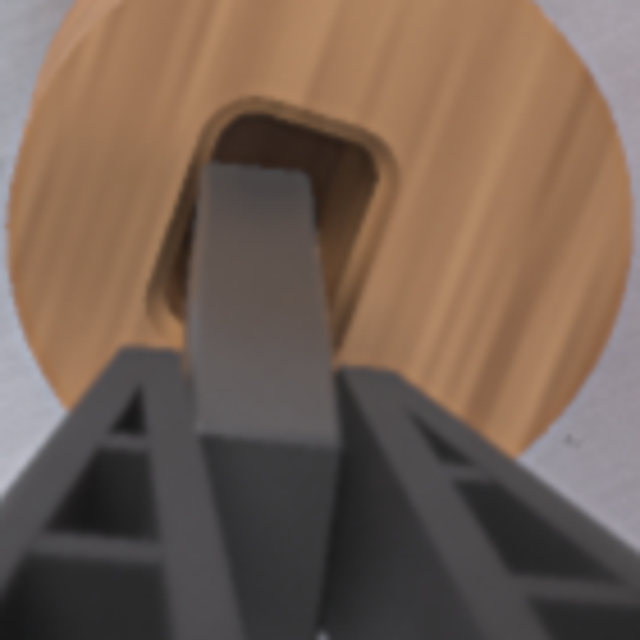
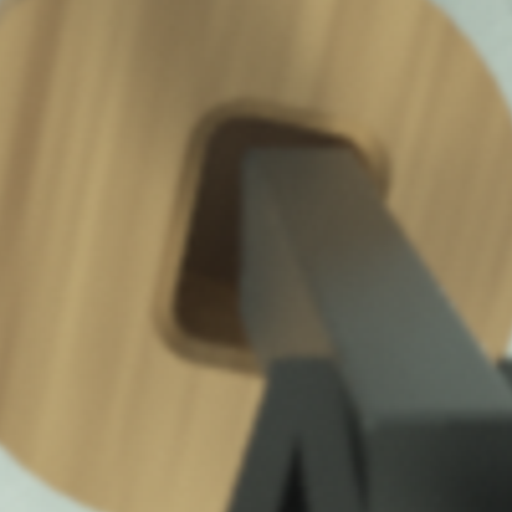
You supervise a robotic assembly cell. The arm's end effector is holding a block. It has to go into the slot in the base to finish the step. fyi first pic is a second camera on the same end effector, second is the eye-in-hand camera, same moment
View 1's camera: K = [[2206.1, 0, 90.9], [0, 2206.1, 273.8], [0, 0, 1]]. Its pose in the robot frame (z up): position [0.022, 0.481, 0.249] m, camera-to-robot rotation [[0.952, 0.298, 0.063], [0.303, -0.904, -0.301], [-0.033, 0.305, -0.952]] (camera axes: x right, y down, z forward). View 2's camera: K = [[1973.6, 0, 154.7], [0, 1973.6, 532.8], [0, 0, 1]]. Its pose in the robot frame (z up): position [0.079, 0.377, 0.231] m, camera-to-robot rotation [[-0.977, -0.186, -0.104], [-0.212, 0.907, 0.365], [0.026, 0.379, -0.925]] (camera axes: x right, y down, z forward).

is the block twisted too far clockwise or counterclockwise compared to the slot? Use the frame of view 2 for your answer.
counterclockwise
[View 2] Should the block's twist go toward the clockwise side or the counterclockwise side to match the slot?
clockwise
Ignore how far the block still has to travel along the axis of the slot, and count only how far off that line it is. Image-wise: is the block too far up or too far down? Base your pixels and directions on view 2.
Too far up
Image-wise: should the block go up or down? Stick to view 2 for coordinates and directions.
Down
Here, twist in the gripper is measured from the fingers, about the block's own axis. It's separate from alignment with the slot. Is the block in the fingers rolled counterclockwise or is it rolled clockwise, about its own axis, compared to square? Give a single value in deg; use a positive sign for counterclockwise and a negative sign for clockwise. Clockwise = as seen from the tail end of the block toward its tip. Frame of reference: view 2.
0
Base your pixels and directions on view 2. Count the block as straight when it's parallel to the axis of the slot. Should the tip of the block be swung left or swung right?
It should be swung right.
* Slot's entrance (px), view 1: (271, 241)
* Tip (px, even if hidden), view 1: (246, 252)
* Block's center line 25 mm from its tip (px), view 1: (247, 326)
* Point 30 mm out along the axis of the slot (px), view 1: (286, 339)
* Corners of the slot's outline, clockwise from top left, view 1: (230, 105), (392, 157), (311, 372), (154, 323)
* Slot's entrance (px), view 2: (270, 244)
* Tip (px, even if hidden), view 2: (296, 235)
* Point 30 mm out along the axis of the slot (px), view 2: (297, 327)
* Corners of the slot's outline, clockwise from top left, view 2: (215, 110), (381, 145), (322, 372), (163, 340)
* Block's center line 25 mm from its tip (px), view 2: (330, 308)
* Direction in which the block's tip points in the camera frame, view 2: [-0.06, -0.40, 0.91]
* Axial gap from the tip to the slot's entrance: 0.9 mm
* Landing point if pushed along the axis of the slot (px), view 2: (295, 233)
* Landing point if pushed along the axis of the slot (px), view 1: (245, 250)
